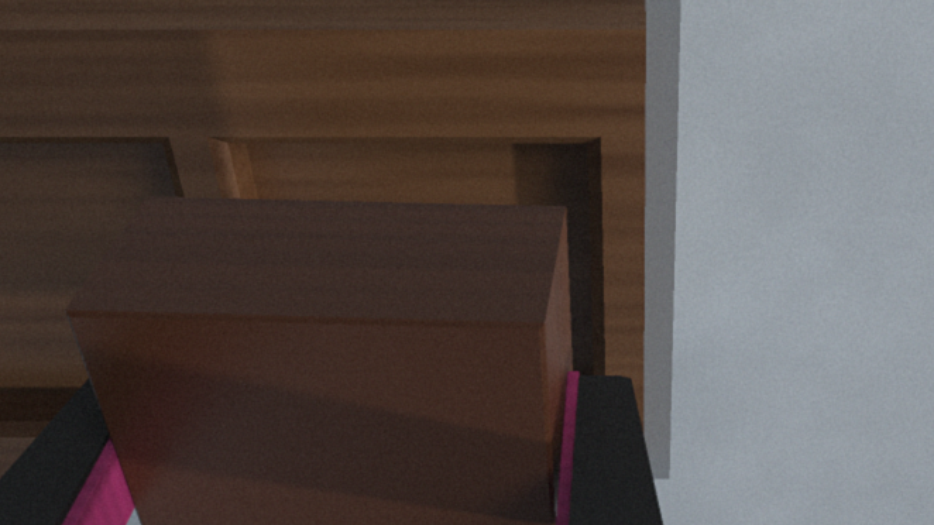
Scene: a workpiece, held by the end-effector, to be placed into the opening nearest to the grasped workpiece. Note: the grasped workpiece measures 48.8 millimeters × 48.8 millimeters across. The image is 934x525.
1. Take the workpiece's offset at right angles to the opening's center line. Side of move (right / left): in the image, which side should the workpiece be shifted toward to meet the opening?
Right
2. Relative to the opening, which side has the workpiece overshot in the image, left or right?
Left
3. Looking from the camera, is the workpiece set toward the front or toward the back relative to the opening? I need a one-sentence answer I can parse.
It is set toward the front.
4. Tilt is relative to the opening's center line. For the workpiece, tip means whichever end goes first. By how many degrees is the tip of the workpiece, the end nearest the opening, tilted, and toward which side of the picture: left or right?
3° to the right
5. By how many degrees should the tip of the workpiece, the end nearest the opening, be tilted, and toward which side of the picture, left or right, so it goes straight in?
3° to the left
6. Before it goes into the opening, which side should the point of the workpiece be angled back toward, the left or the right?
It should be angled back toward the left.
